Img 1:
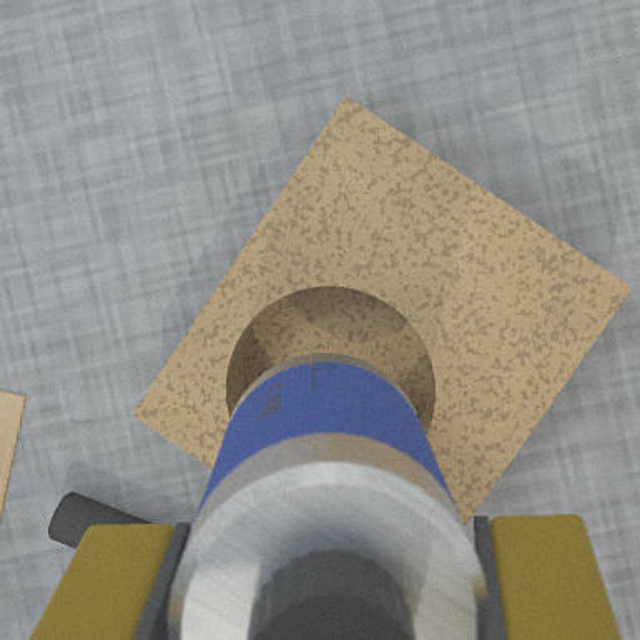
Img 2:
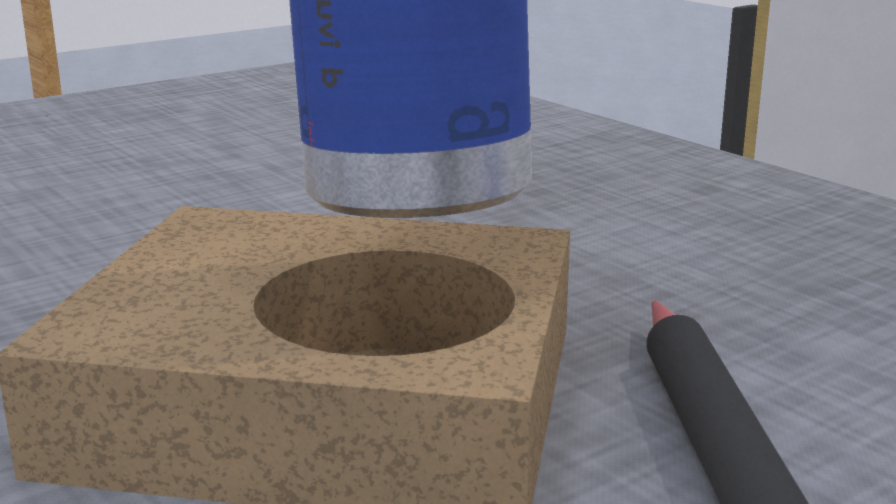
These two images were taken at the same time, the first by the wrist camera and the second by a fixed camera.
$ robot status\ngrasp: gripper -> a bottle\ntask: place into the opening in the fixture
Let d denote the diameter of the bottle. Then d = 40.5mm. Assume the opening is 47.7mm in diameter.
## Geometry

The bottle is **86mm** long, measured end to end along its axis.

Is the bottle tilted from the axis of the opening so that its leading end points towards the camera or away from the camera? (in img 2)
towards
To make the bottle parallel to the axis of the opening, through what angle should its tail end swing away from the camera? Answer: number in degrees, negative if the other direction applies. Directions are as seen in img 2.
-5
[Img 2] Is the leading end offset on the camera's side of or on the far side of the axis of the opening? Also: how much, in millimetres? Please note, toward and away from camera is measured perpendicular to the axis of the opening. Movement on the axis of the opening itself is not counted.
3.0 mm to the far side
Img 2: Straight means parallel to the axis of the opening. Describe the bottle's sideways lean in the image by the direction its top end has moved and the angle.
Left, 2°
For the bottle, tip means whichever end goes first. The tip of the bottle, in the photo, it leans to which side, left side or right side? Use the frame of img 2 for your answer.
right
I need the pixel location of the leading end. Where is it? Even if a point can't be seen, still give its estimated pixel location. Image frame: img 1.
(324, 448)
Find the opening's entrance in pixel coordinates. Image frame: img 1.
(330, 390)
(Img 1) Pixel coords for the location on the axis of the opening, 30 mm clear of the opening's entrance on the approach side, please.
(316, 428)
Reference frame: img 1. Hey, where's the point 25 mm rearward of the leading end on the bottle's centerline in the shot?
(325, 490)
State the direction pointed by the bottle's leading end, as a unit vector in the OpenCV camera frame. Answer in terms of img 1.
[-0.05, -0.02, 1.00]
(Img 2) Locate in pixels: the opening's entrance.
(385, 297)
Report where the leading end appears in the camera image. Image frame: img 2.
(419, 192)
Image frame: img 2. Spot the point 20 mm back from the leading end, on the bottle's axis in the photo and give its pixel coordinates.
(413, 81)
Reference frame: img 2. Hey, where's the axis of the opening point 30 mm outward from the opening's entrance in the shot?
(381, 139)
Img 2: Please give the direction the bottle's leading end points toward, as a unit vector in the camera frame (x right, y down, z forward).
[0.05, 0.96, 0.28]
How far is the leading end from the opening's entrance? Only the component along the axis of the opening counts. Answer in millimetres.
19.2 mm
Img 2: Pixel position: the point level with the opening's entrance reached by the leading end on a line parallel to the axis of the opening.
(420, 290)
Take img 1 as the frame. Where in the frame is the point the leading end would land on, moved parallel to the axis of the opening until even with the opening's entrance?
(331, 422)
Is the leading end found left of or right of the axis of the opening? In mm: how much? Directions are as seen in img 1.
2.6 mm right
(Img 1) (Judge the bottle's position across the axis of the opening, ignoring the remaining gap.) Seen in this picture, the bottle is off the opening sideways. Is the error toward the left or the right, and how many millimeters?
Toward the right, 2.6 mm
